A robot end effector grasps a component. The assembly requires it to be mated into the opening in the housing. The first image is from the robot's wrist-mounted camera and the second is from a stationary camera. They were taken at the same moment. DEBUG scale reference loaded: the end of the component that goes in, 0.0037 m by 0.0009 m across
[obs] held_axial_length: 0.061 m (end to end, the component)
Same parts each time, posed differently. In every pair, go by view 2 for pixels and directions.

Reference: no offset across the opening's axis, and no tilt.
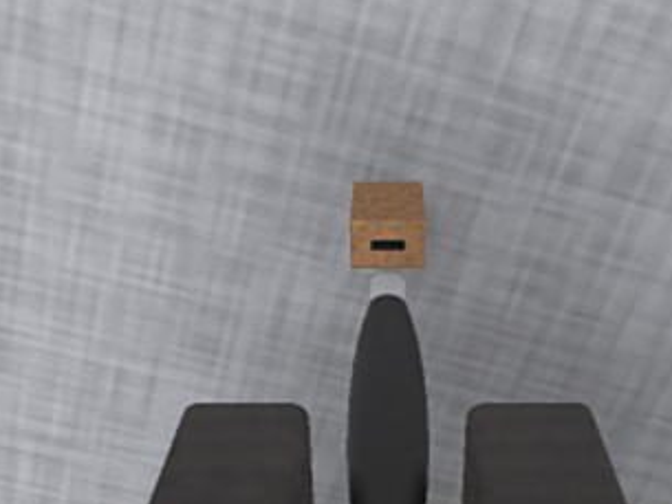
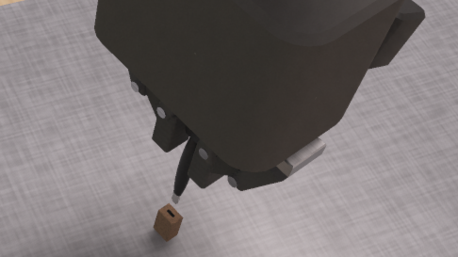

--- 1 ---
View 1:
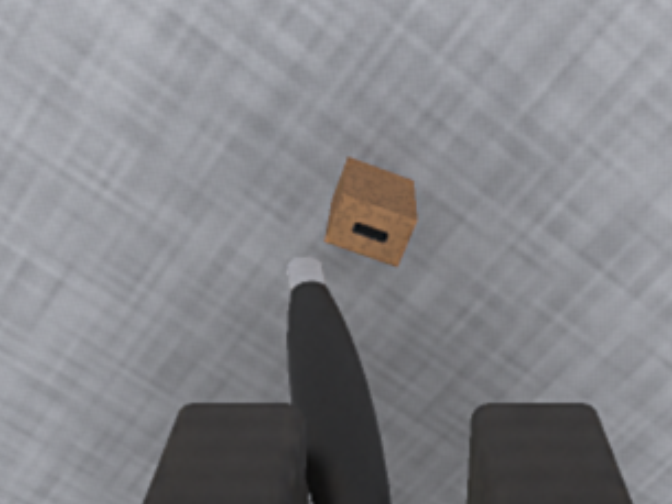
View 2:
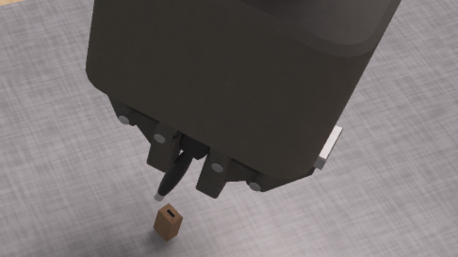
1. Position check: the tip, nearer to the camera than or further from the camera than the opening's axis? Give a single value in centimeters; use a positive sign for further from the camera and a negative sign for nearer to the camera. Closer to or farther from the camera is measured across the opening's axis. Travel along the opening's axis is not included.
0.08
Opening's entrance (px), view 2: (170, 213)
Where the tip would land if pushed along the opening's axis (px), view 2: (154, 206)
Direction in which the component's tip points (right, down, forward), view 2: [-0.19, 0.42, 0.89]
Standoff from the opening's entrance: 0.55 cm

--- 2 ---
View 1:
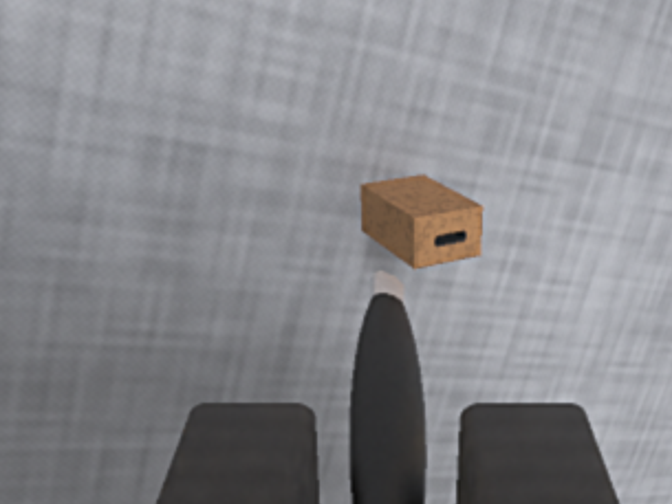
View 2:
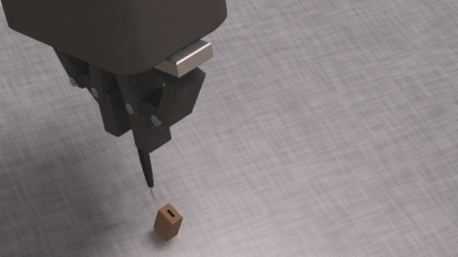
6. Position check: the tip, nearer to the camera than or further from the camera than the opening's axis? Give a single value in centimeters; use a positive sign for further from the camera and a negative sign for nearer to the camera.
0.34
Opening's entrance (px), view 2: (170, 213)
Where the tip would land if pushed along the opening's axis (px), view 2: (153, 201)
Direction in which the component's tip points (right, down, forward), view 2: [0.22, 0.79, 0.57]
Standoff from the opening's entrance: 0.19 cm

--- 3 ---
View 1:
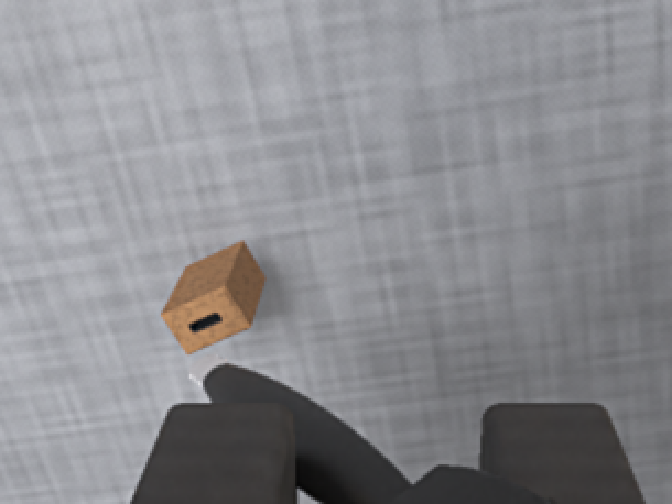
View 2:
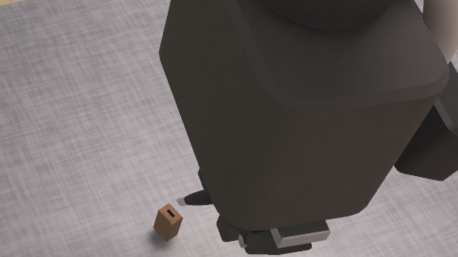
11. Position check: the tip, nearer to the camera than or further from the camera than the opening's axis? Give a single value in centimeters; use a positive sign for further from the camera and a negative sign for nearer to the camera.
-0.08
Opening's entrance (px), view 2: (170, 213)
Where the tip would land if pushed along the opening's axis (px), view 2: (173, 215)
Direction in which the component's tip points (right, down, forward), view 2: [-0.41, 0.11, 0.91]
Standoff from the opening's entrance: 1.07 cm

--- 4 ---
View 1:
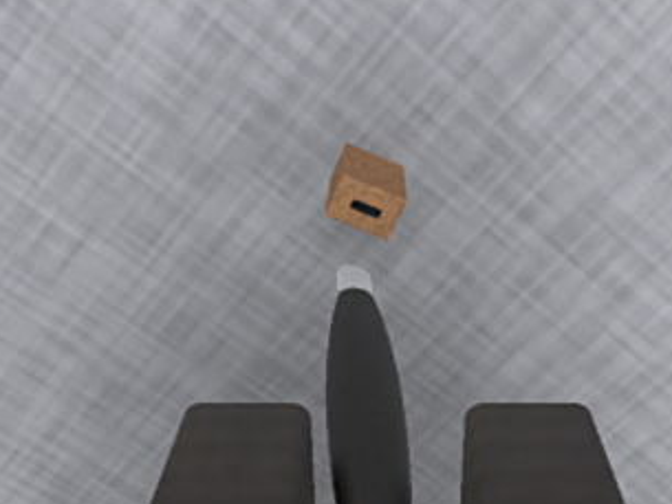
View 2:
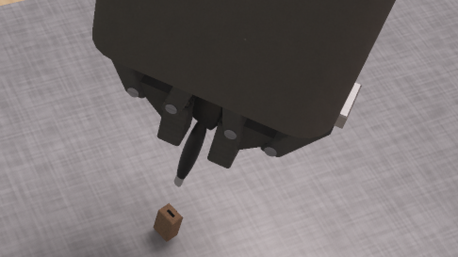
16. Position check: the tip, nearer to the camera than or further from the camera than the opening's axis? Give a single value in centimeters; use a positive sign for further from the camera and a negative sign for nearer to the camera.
0.08
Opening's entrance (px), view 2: (170, 213)
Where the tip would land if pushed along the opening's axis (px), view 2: (168, 211)
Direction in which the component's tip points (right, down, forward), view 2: [-0.12, 0.52, 0.85]
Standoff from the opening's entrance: 1.99 cm
